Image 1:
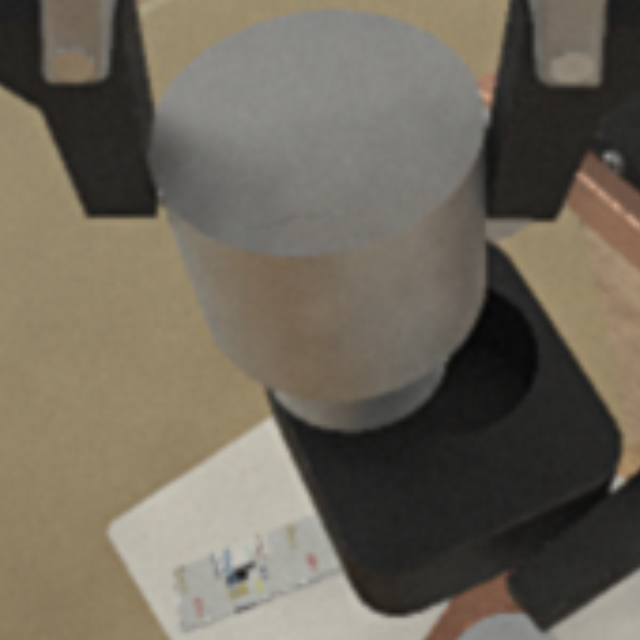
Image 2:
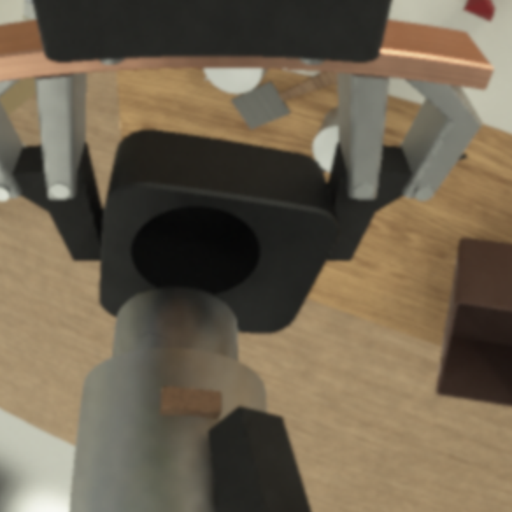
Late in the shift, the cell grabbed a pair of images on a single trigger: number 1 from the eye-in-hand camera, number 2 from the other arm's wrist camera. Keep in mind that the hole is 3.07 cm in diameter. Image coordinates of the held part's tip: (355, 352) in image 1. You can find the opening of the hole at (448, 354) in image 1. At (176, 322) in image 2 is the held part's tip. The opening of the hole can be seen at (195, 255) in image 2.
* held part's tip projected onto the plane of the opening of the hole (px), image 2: (177, 295)
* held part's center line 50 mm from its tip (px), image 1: (316, 136)
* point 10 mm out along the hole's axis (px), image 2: (195, 287)
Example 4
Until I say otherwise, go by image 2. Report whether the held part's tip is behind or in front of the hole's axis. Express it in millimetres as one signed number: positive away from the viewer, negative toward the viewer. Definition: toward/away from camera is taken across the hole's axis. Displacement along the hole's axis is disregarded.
15
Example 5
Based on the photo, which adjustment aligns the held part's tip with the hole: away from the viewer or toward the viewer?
toward
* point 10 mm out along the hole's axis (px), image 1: (447, 321)
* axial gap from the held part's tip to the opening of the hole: 9 mm
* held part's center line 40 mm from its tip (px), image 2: (172, 479)
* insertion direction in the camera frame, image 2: [-0.02, -0.78, 0.62]
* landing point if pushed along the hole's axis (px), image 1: (359, 379)
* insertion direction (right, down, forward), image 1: [0.12, 0.57, 0.82]
